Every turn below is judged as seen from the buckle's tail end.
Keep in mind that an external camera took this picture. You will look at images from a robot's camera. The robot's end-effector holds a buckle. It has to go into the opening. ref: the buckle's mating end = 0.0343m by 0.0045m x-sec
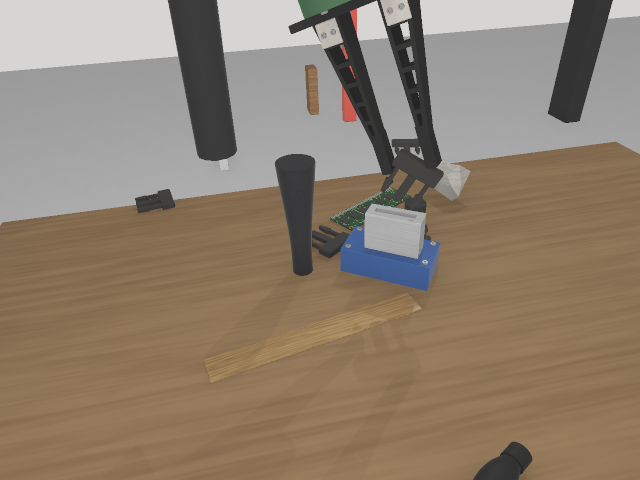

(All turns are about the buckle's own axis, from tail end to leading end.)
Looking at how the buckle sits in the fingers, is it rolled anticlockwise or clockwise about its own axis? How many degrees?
12° anticlockwise
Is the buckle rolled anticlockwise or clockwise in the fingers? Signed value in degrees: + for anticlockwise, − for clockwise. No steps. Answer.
12
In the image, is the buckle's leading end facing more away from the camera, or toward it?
Away
